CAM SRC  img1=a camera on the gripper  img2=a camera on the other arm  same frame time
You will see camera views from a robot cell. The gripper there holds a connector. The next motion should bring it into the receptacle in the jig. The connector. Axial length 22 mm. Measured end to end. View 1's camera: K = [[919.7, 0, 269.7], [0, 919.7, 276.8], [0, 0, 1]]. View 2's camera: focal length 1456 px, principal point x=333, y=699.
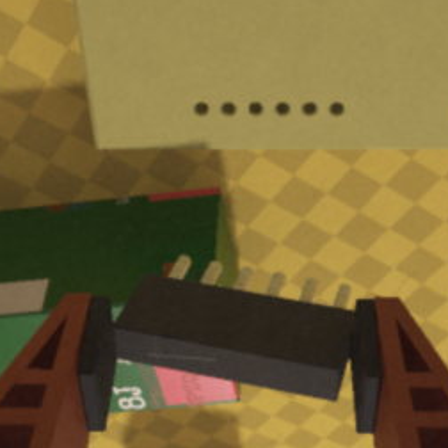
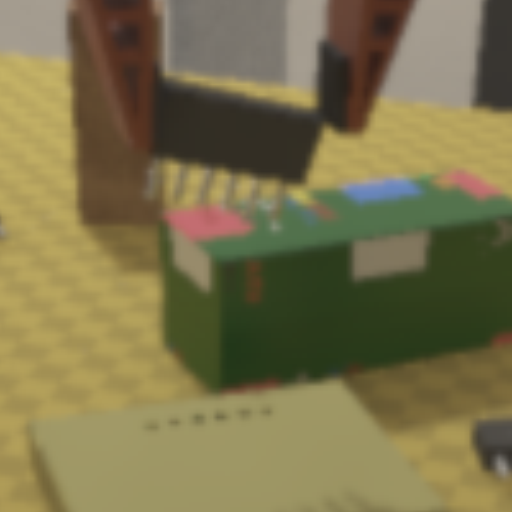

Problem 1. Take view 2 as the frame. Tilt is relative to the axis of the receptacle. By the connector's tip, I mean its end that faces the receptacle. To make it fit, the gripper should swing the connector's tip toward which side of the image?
Right
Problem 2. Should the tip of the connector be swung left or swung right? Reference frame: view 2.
It should be swung right.
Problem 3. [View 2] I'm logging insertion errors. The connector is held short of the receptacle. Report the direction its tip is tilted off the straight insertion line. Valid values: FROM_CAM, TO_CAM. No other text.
FROM_CAM
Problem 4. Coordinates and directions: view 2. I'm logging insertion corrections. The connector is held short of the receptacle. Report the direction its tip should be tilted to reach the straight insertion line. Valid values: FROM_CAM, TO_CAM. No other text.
TO_CAM
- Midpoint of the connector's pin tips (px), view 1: x=263, y=274
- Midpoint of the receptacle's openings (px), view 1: x=269, y=109
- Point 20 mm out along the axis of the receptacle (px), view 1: x=269, y=174
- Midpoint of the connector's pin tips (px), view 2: x=212, y=207
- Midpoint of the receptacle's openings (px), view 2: x=210, y=417
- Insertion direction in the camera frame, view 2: [-0.05, 0.79, 0.62]
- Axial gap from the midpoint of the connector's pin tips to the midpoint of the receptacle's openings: 44.3 mm
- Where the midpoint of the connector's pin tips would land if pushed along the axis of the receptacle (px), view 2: x=213, y=415
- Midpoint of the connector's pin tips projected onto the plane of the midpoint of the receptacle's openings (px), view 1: x=264, y=111
